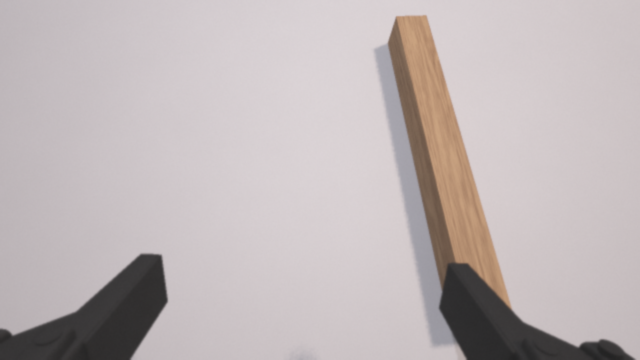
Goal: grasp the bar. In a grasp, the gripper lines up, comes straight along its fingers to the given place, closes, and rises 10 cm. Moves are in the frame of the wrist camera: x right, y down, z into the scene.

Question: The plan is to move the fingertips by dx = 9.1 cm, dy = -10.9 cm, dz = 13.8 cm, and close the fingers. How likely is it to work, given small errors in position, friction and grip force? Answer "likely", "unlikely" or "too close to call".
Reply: likely
